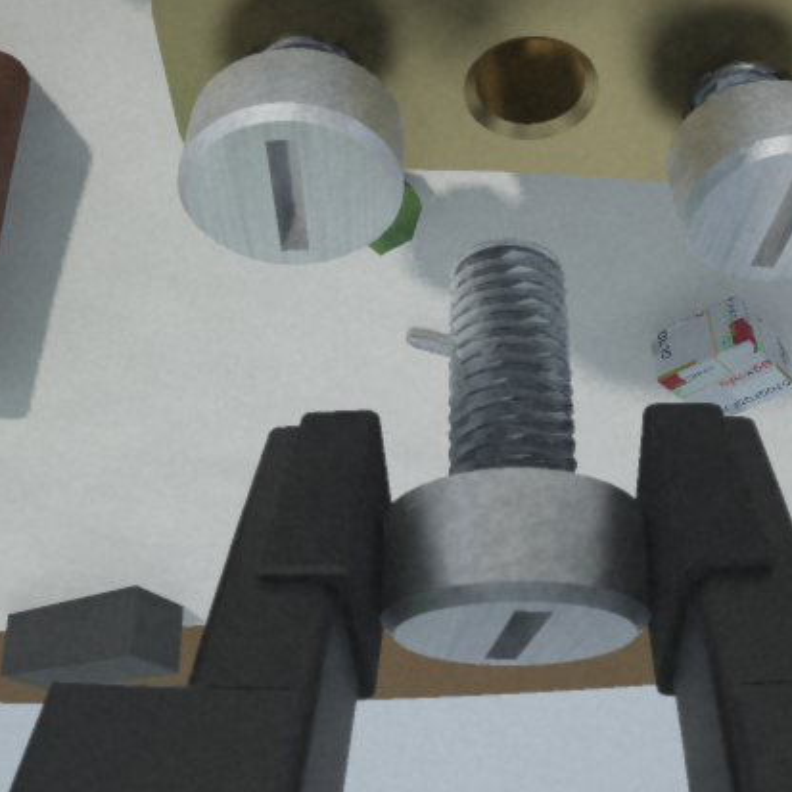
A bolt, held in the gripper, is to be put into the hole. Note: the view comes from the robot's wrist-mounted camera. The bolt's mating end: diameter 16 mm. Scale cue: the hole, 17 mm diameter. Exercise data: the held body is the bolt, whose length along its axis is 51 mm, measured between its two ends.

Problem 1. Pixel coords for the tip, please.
[506, 272]
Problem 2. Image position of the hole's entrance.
[531, 90]
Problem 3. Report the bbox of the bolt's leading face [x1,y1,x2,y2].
[454, 237, 559, 303]
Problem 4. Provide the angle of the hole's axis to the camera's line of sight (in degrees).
38
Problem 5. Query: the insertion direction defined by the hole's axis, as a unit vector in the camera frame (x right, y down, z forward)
[-0.02, -0.92, 0.39]
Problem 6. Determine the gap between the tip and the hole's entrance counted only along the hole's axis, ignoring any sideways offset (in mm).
30.0
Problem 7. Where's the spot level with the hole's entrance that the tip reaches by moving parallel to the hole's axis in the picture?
[492, 133]
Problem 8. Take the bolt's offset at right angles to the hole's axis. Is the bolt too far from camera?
Yes
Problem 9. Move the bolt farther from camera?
No
